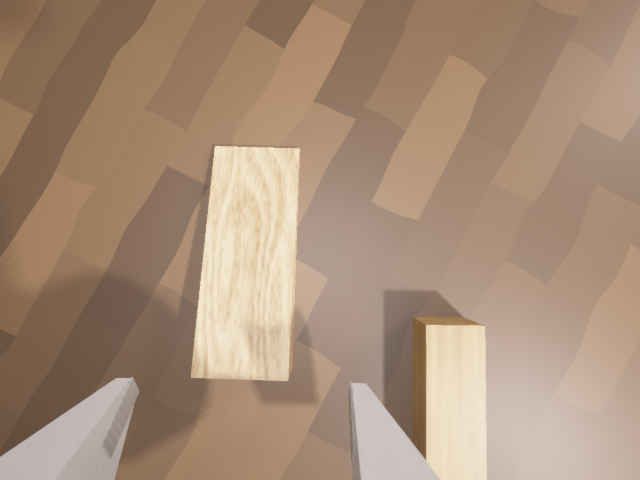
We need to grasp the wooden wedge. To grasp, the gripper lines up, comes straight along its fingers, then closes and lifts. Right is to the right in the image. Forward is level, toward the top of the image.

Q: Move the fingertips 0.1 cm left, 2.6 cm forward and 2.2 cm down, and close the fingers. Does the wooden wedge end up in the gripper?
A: Yes

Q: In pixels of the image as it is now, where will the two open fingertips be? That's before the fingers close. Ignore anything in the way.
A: (161, 302) and (343, 305)

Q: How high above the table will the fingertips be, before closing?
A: 1.3 cm
